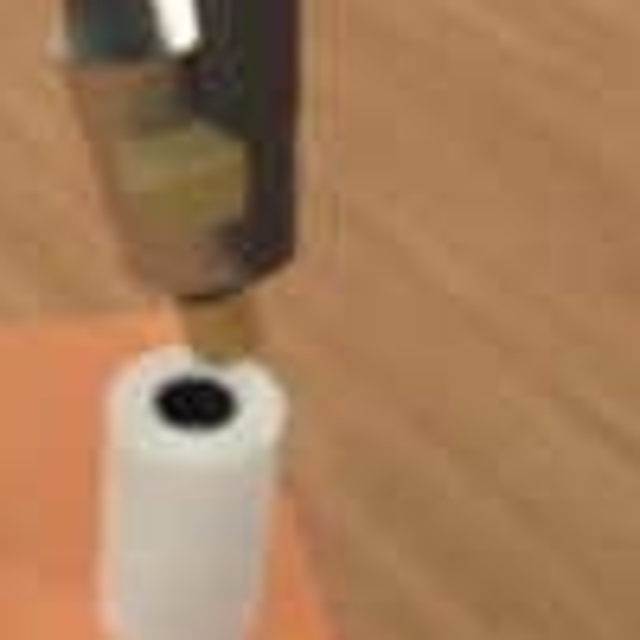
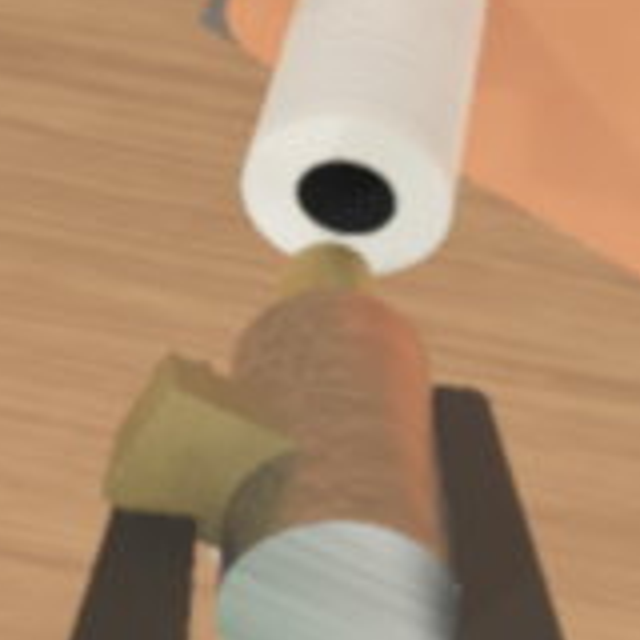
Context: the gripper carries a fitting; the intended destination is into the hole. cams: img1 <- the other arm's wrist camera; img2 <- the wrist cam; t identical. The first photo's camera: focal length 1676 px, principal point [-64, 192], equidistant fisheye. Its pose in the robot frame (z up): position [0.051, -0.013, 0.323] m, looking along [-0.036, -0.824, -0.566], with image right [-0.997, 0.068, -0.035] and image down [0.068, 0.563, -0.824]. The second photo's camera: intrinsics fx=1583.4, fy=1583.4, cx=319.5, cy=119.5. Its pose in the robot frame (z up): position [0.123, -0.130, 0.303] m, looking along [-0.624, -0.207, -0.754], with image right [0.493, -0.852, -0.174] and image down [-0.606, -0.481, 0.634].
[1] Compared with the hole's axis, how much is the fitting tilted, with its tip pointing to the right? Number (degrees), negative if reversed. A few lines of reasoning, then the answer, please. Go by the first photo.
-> Tip at [227, 344]
30 mm back along its center line: [173, 153]
If it were straight, that would be at [244, 147]
The difference has a component of 70.6 px to the left
At about 8.47 px/mm, that's 70.6 / 8.47 = 8.3 mm
Its tail end leans asin(8.3 / 30) = 16° that way, so its tip points to the right
=> 16
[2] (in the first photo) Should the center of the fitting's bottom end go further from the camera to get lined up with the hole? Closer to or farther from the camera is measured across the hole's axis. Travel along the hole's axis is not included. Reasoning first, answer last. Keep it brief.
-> The first photo: tip at [227, 344], hole at [195, 403]
The second photo: tip at [327, 278], hole at [346, 198]
Let g be the gap along the axis, d the offset away from the first photo's camera, and s the offset to the right in the first photo
s ≈ 3.5 mm
In the first photo it looks 7.8 mm out along the axis: 0.75 g + 0.66 d - 0.01 s = 7.8
In the second photo it looks 0.1 mm across the axis (right is positive): 0.82 d - 0.58 s = 0.1
Solving: g = 8.2 mm, d = 2.6 mm
=> no
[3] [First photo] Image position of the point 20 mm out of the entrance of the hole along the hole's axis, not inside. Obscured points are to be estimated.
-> [205, 281]
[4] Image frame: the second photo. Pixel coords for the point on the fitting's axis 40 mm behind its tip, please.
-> [335, 542]
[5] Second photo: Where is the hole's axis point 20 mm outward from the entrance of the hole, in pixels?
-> [313, 333]
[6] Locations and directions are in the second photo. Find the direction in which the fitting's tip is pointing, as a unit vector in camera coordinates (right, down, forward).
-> [-0.01, -0.47, 0.88]
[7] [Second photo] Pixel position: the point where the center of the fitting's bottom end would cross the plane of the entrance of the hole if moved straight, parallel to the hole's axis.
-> [340, 226]
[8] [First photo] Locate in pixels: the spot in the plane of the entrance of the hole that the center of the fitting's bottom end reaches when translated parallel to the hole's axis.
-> [223, 392]
